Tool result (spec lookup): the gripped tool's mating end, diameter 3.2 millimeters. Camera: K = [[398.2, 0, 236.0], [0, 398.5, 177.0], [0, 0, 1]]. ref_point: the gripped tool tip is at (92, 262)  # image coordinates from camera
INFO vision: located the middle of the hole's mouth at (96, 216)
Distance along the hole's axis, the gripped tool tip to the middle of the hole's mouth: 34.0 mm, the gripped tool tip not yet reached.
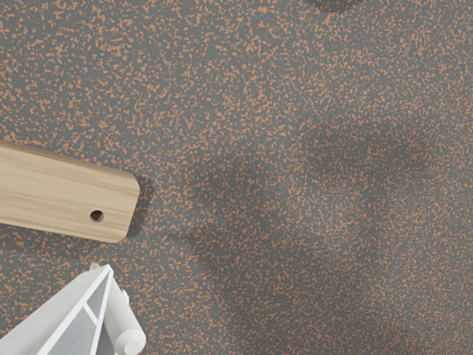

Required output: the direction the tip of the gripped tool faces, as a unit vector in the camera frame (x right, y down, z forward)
[-0.49, -0.19, 0.85]

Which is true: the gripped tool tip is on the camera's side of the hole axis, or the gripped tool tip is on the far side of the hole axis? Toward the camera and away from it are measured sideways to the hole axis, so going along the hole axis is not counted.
Far side

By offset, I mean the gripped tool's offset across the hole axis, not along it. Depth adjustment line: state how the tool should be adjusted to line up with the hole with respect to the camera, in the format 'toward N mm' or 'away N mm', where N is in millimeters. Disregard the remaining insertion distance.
toward 4.7 mm

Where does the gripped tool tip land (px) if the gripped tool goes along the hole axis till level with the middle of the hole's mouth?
(91, 226)

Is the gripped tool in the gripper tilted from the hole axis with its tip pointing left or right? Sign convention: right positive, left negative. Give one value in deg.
-9

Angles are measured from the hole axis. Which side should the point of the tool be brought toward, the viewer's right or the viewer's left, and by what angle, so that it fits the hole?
The viewer's right, 9°

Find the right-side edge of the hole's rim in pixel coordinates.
(104, 215)

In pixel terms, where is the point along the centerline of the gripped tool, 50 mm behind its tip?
(128, 338)

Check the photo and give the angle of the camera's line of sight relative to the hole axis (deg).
20°

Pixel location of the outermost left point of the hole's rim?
(89, 216)

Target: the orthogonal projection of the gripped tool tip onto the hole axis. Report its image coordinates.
(98, 249)
